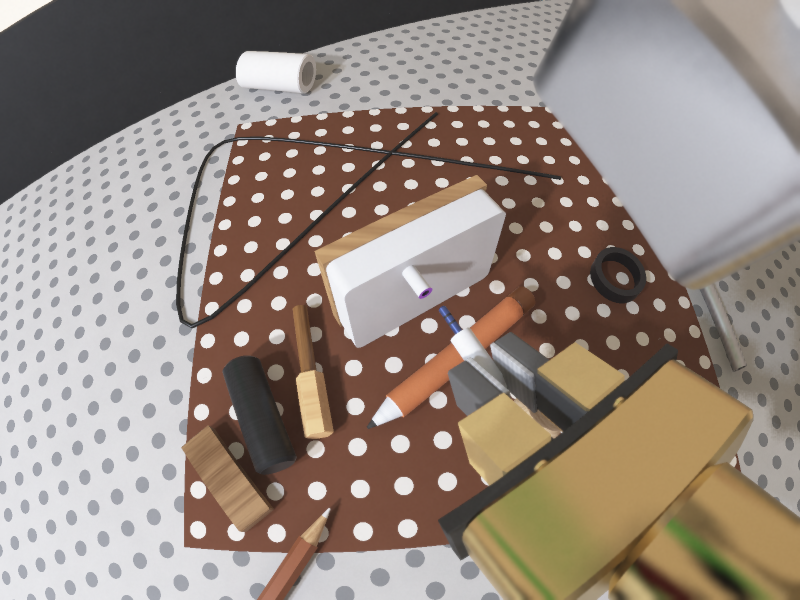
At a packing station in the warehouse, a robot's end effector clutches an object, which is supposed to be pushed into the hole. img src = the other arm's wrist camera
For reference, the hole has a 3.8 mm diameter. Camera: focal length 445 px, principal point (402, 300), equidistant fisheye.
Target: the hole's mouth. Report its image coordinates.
(425, 293)

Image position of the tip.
(441, 307)

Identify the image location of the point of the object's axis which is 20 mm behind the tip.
(468, 346)

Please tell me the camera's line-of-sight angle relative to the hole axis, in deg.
67

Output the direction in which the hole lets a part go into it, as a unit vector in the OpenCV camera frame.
[-0.53, -0.74, 0.41]

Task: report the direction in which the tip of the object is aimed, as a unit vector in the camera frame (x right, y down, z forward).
[-0.53, -0.78, 0.34]

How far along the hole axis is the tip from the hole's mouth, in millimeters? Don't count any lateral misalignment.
11.9 mm

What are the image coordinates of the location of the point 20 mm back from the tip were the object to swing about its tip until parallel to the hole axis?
(469, 344)

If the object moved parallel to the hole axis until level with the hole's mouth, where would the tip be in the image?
(425, 286)

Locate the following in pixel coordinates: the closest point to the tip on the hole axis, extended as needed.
(440, 313)

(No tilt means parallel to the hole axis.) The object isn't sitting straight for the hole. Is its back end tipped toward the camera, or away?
Away

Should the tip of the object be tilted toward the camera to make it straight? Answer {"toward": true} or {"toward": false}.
{"toward": false}

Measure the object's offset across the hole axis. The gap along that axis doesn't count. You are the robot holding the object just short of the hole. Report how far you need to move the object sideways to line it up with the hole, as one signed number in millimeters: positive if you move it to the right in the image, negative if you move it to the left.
-1.8 mm

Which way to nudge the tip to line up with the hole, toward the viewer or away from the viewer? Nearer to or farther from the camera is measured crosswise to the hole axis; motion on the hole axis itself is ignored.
Away
